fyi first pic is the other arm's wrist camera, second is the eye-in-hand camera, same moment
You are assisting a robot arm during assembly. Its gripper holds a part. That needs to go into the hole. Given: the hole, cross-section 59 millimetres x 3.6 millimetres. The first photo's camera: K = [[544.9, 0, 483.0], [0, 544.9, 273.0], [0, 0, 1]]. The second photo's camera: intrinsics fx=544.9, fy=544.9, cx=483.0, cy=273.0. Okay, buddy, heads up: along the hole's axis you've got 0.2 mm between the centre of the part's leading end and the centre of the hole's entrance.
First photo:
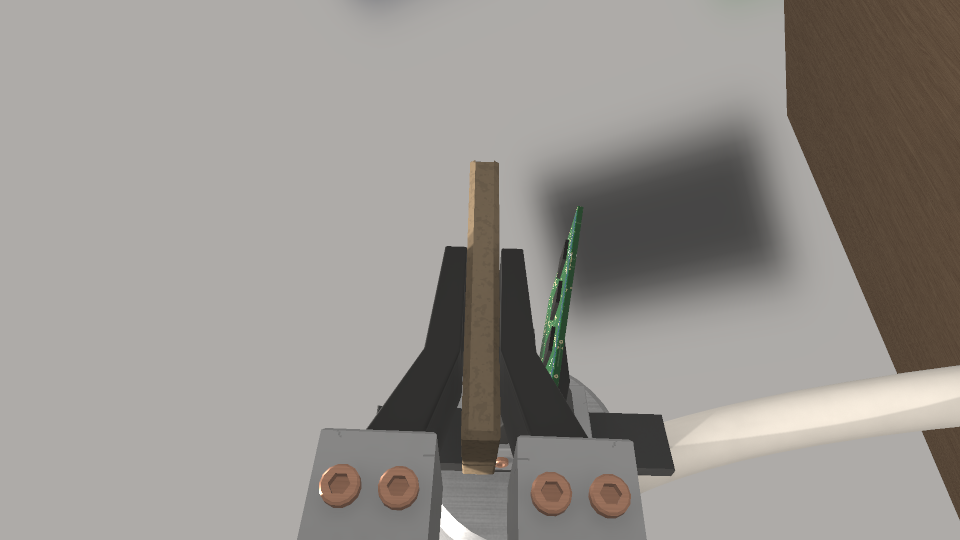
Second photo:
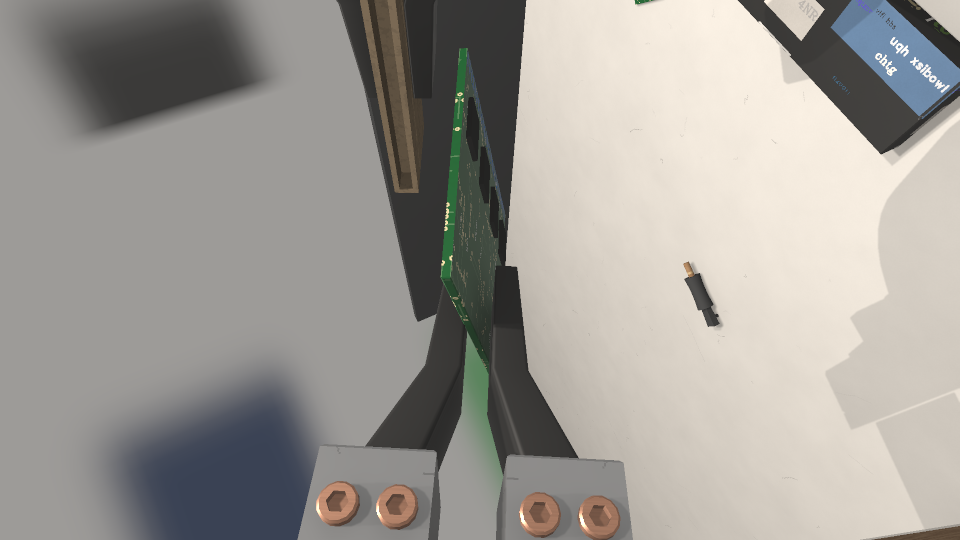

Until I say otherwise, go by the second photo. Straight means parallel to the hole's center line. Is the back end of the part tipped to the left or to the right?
left

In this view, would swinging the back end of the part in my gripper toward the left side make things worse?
Yes

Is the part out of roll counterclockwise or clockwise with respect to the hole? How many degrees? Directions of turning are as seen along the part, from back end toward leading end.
counterclockwise, 11°

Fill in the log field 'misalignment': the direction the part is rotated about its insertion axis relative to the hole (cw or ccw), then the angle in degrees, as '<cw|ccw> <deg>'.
ccw 11

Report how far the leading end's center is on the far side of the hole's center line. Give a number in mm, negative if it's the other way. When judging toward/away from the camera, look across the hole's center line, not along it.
9.8

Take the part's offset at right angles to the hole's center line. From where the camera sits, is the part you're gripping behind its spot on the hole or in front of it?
Behind
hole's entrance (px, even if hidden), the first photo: (480, 335)

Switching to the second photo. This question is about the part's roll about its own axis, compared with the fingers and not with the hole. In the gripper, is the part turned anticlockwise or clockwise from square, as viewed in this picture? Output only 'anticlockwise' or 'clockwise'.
anticlockwise

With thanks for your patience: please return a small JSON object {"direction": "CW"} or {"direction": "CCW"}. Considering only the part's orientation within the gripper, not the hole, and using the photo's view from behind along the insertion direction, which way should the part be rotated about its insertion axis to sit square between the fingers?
{"direction": "CW"}
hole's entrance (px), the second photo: (393, 107)
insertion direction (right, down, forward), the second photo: [0.01, -0.87, 0.49]
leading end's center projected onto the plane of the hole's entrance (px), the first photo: (568, 294)
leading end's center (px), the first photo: (567, 294)

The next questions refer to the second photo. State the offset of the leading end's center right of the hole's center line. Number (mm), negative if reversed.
22.0

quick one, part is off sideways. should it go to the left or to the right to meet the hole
to the left
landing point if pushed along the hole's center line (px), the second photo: (486, 145)
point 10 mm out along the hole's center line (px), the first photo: (479, 352)
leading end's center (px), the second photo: (486, 146)
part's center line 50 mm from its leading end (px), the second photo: (478, 338)

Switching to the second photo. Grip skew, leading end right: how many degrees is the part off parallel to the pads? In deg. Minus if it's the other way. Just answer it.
-1
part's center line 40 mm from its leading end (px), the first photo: (544, 359)
